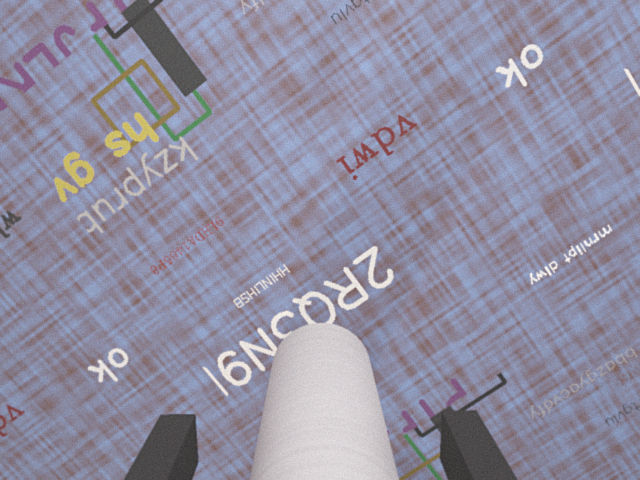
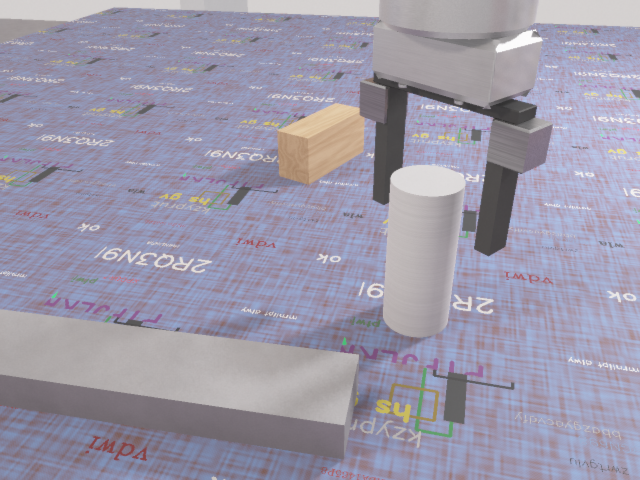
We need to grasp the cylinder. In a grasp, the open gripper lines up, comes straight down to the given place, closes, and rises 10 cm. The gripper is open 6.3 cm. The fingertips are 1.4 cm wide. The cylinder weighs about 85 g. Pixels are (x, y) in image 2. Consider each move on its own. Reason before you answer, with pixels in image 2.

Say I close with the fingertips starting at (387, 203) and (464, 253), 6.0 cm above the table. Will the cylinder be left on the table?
Way in: clear.
The fingers overlap it by 2.7 cm from their tips.
Width at the pads: 3.6 cm
Once gripped, the pads press on it head-on.
Weight: about 85 g
Center of mass: (420, 252), 0.0 cm horizontally from the middle of where it's gripped
The pads can hold that.
Answer: No

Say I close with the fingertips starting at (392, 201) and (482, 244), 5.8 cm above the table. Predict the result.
Way in: clear.
The fingers overlap it by 2.8 cm from their tips.
Width at the pads: 3.6 cm
Once gripped, the pads press on it about 10° from head-on.
Weight: about 85 g
Center of mass: (420, 252), 1.1 cm horizontally from the middle of where it's gripped
The pads can hold that.
Answer: It's held firmly, and lifts cleanly.

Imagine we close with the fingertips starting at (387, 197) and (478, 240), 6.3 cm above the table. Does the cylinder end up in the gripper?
Way in: clear.
The fingers overlap it by 2.4 cm from their tips.
Width at the pads: 3.6 cm
Once gripped, the pads press on it head-on.
Weight: about 85 g
Center of mass: (420, 252), 0.5 cm horizontally from the middle of where it's gripped
The pads can hold that.
Answer: Yes.

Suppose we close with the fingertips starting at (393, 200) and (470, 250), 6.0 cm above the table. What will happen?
Way in: clear.
The fingers overlap it by 2.7 cm from their tips.
Width at the pads: 3.6 cm
Once gripped, the pads press on it head-on.
Weight: about 85 g
Center of mass: (420, 252), 0.5 cm horizontally from the middle of where it's gripped
The pads can hold that.
Answer: It's held firmly, and lifts cleanly.

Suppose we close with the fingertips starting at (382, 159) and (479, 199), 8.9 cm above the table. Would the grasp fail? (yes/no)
Way in: clear.
Between the pads: nothing. They close 0.2 cm short of it.
Answer: yes

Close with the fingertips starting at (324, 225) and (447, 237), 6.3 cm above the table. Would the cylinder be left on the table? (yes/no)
Way in: a finger hits the cylinder at (461, 189).
Answer: yes

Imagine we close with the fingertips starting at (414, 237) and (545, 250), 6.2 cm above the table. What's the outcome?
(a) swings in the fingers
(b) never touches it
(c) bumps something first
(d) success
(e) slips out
Way in: a finger hits the cylinder at (417, 195).
Answer: c

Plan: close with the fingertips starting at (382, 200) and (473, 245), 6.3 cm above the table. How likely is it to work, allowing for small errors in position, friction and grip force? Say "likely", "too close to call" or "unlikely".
Way in: clear.
The fingers overlap it by 2.4 cm from their tips.
Width at the pads: 3.6 cm
Once gripped, the pads press on it head-on.
Weight: about 85 g
Center of mass: (420, 252), 0.0 cm horizontally from the middle of where it's gripped
The pads can hold that.
Answer: likely
